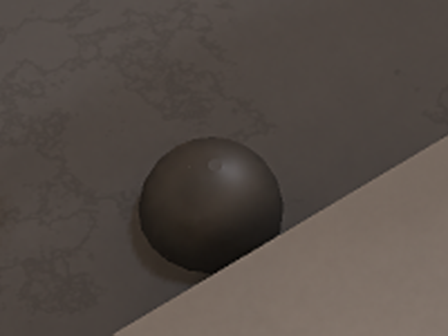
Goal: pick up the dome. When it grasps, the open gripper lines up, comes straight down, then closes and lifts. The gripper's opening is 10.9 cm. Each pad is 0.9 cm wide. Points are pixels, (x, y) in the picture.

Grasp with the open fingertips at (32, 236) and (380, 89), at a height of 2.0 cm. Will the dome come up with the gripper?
No
